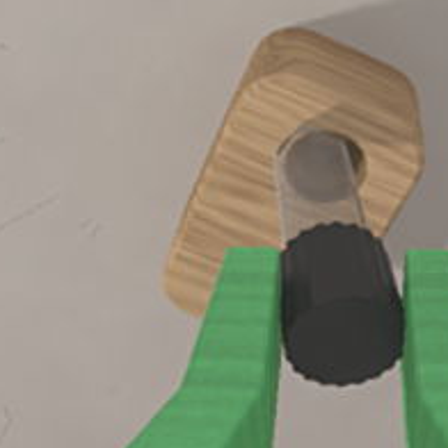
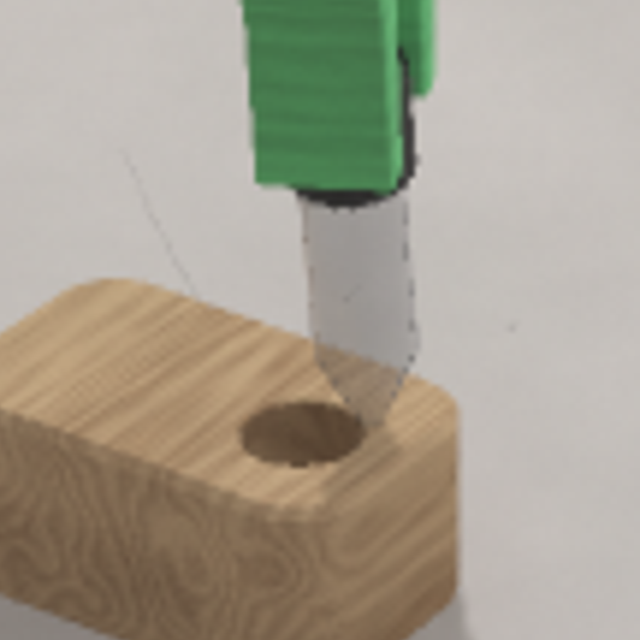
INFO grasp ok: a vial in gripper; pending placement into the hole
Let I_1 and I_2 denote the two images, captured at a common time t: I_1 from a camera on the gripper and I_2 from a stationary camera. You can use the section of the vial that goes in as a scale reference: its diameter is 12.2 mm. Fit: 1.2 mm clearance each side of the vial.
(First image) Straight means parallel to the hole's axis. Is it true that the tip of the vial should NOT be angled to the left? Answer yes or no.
yes
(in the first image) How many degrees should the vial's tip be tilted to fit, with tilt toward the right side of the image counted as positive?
9°
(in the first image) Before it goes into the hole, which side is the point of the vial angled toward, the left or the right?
It's angled toward the left.
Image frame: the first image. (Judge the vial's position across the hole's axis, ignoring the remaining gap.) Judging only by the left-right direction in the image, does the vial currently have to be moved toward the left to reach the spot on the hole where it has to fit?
No
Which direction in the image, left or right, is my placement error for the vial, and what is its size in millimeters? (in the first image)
Left, 4.4 mm
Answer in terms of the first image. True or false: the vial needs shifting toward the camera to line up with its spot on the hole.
False
